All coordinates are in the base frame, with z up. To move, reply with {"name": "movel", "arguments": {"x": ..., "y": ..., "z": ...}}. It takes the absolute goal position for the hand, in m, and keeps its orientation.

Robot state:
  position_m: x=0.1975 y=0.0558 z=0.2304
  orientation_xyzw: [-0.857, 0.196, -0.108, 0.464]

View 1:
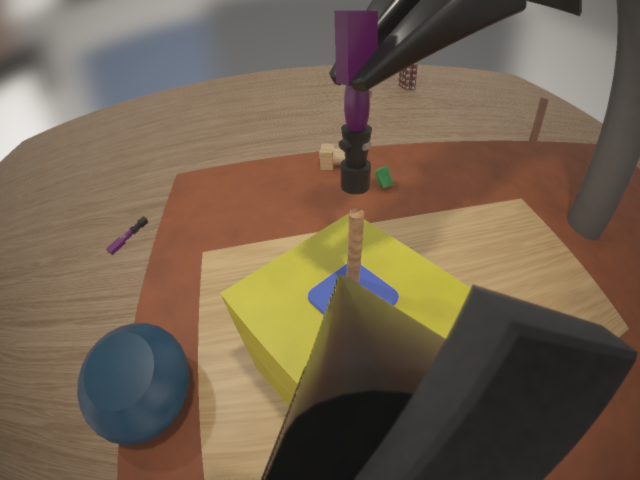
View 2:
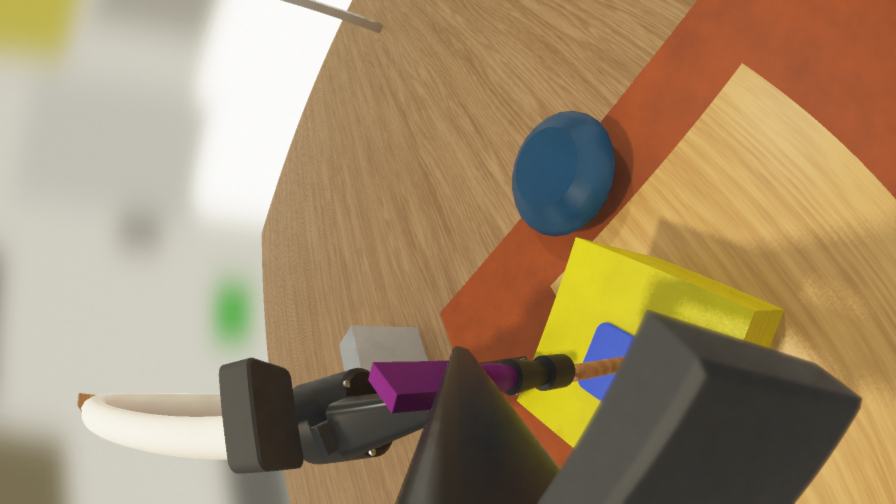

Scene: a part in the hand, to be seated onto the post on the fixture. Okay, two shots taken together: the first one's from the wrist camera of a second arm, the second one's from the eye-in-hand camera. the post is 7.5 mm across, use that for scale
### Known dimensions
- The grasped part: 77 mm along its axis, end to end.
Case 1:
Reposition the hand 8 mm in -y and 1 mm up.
{"name": "movel", "arguments": {"x": 0.1975, "y": 0.0478, "z": 0.2314}}

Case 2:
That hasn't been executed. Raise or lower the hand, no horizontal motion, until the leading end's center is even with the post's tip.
{"name": "movel", "arguments": {"x": 0.1975, "y": 0.0558, "z": 0.2191}}
